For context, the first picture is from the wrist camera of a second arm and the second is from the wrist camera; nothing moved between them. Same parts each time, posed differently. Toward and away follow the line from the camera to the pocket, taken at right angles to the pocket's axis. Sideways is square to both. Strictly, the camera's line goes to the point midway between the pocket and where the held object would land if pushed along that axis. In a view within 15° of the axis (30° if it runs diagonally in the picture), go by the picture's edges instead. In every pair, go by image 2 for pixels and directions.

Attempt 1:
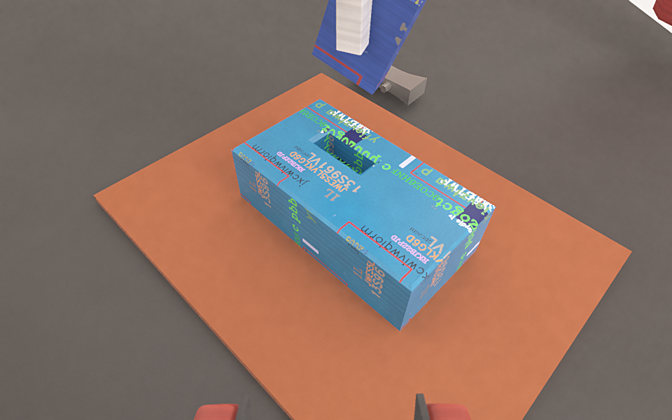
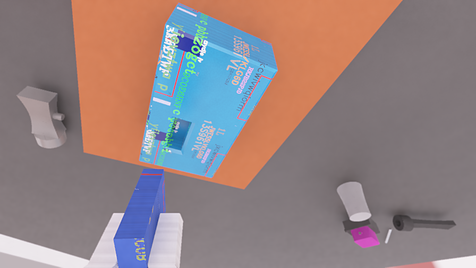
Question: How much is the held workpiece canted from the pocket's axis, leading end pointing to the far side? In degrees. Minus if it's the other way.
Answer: 20
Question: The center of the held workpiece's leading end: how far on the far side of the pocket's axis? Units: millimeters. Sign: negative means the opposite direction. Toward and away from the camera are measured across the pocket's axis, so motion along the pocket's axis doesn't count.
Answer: 4
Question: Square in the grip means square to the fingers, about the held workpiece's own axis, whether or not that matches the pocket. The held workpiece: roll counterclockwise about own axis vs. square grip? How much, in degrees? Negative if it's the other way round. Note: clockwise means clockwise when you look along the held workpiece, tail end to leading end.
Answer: -6
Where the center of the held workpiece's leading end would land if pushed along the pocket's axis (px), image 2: (170, 139)
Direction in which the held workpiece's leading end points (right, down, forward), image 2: [-0.12, -0.44, 0.89]

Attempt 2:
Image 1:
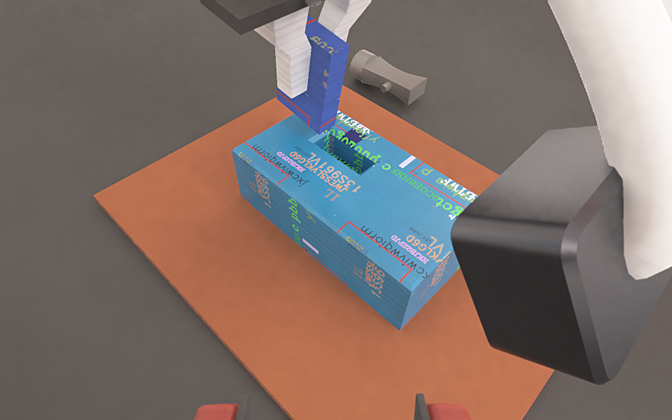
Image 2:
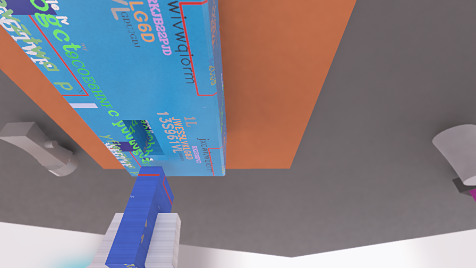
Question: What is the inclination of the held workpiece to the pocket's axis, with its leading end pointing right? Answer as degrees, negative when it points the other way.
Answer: 4
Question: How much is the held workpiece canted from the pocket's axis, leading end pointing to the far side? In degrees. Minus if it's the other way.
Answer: 8
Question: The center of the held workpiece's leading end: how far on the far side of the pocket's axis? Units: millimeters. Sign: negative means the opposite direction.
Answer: 21
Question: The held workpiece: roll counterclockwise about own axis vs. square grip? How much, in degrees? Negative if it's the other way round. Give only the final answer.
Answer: 0
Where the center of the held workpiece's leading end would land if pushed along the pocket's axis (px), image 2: (162, 166)
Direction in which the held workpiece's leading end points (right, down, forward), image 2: [0.00, -0.71, 0.71]

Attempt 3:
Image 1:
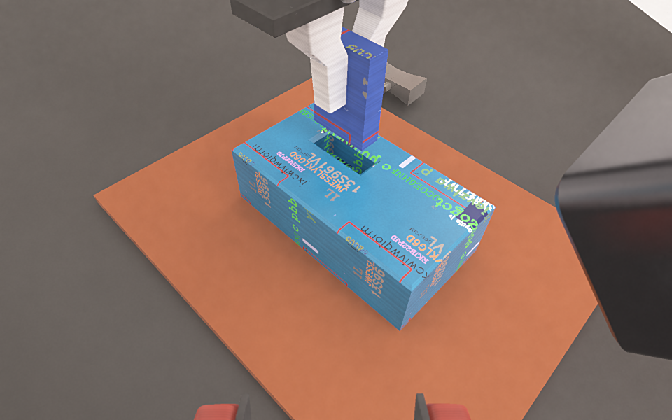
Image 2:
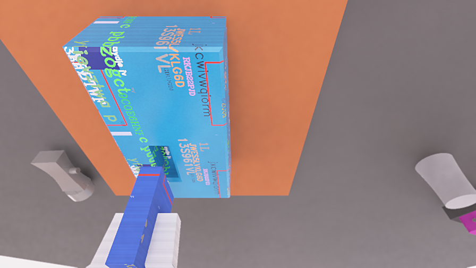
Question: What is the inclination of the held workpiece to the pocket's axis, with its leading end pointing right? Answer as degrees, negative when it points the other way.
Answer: 0
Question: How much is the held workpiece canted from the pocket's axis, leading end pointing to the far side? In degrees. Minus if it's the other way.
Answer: 0
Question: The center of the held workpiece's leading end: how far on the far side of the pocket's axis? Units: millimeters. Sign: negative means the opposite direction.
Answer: 0
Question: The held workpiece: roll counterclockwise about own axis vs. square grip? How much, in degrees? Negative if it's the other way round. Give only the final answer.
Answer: 0
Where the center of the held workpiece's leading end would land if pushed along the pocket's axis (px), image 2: (163, 165)
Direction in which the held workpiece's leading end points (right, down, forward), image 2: [0.00, -0.71, 0.71]
